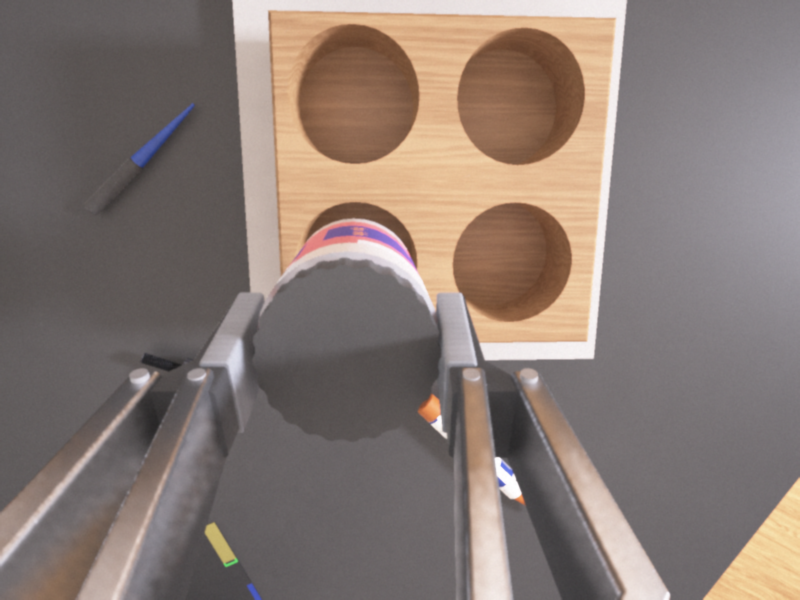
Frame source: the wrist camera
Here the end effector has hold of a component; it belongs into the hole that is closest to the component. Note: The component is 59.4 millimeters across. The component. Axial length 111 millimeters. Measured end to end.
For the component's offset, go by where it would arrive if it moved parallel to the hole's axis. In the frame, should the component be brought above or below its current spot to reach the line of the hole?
Above

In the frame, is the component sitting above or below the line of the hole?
Below

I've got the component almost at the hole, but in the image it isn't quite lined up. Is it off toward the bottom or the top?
bottom

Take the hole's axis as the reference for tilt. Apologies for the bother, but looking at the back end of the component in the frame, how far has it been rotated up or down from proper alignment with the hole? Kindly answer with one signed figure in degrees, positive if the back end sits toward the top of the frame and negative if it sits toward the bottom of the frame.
-2.4°

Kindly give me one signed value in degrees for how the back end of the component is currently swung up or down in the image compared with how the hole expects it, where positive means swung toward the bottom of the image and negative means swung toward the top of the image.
+2.4°

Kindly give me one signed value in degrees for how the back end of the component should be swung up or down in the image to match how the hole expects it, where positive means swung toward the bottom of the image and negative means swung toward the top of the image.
-2.4°
